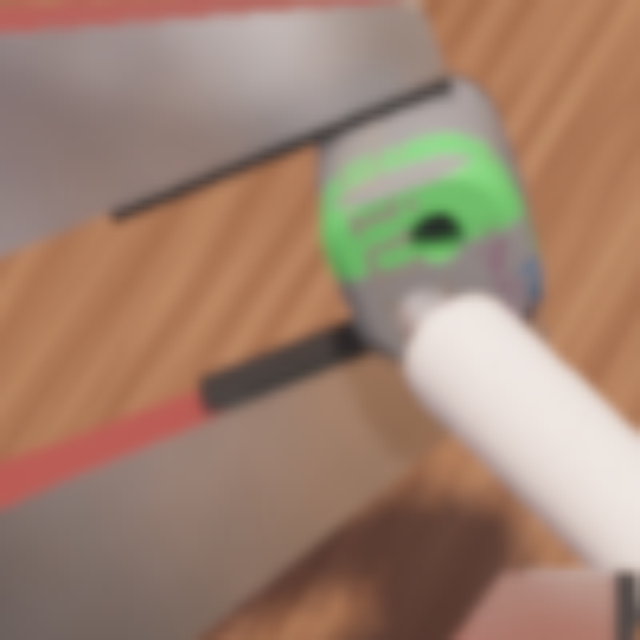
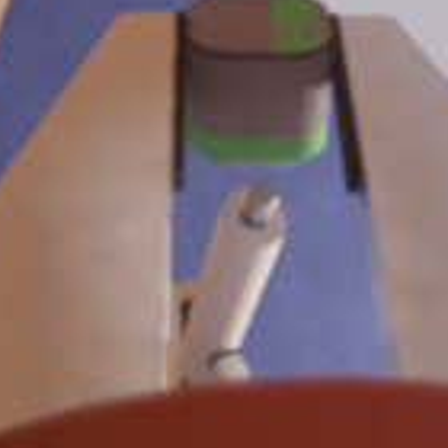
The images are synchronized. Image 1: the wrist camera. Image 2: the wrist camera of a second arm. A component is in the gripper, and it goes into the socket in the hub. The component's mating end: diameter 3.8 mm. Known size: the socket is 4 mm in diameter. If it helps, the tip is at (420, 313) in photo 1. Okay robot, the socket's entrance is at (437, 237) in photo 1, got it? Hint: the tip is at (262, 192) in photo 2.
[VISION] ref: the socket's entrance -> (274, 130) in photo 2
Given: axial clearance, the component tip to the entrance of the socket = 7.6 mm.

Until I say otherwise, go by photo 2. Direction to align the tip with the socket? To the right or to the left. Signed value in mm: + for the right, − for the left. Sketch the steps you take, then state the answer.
Tip at (262, 192), socket at (274, 130)
Gap along the axis ≈ 7.6 mm
Pushed straight in, it lands at (264, 141)
Its miss has a component of 9.8 px to the left
Scale that way ≈ 8.25 px/mm
Offset = 9.8 / 8.25 = 1.2 mm
=> 1.2
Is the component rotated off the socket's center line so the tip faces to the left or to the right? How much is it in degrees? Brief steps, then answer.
Tip at (262, 192)
30 mm back along its center line: (223, 304)
If it were straight, that would be at (256, 376)
The difference has a component of 36.9 px to the left
At about 7.33 px/mm, that's 36.9 / 7.33 = 5.0 mm
Its back end leans asin(5.0 / 30) = 10° that way, so its tip points to the right
=> right, 10°
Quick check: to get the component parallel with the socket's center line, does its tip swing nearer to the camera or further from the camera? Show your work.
Tip at (262, 192)
30 mm back along its center line: (223, 304)
If it were straight, that would be at (256, 376)
The difference has a component of 56.1 px further from the camera
At about 5.21 px/mm, that's 56.1 / 5.21 = 10.8 mm
Its back end leans asin(10.8 / 30) = 21° that way, so its tip points nearer to the camera
=> further
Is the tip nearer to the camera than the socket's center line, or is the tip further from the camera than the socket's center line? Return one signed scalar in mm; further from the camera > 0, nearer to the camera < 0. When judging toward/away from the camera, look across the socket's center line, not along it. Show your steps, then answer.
Photo 2: tip at (262, 192), socket at (274, 130)
Photo 1: tip at (420, 313), socket at (437, 237)
Let g be the gap along the axis, d the offset away from photo 2's camera, and s the offset to the right in photo 2
s ≈ -1.2 mm
In photo 2 it looks 7.6 mm out along the axis: 0.83 g - 0.56 d = 7.6
In photo 1 it looks -2.0 mm across the axis (right is positive): 0.96 d - 0.28 s = -2.0
Solving: g = 7.5 mm, d = -2.4 mm
=> -2.4
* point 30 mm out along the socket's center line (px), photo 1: (469, 454)
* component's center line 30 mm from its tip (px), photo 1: (636, 523)
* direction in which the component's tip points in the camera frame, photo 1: [-0.50, -0.48, 0.72]
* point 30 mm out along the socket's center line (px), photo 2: (267, 320)
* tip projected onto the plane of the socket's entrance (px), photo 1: (414, 263)
